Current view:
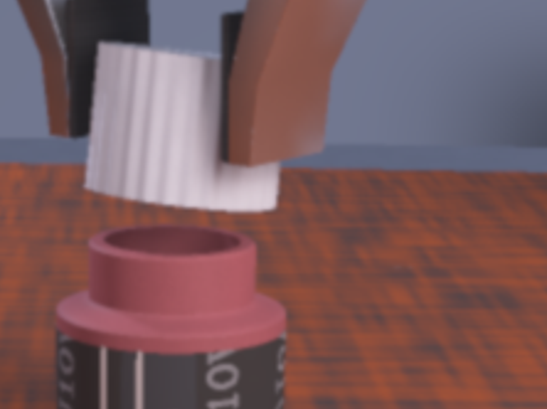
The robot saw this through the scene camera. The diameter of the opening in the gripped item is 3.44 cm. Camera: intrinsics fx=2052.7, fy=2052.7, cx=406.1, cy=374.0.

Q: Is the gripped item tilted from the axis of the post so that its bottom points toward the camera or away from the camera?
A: toward
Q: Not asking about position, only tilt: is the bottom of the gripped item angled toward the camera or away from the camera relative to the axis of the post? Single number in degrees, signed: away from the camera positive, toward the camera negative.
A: -5
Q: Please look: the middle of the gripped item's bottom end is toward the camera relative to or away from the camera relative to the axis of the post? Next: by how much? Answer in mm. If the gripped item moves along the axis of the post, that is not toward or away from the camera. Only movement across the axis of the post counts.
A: Unclear from this view: probably between 10 mm toward and 1 mm away. I'd look again from closer, or from another side.
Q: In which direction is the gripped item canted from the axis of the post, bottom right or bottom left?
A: left
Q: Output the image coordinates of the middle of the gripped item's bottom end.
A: [181, 196]
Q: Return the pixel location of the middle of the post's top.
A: [172, 240]
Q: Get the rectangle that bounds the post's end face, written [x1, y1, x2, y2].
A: [92, 224, 252, 257]
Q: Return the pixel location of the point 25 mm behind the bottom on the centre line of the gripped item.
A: [193, 72]
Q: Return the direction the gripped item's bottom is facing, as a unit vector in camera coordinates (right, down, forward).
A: [-0.12, 0.98, 0.17]
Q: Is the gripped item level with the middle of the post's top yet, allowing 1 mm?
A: no
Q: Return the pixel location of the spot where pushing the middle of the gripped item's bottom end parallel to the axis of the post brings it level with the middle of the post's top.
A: [180, 241]
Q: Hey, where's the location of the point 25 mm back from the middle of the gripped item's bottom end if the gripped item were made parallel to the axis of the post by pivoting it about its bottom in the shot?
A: [182, 72]
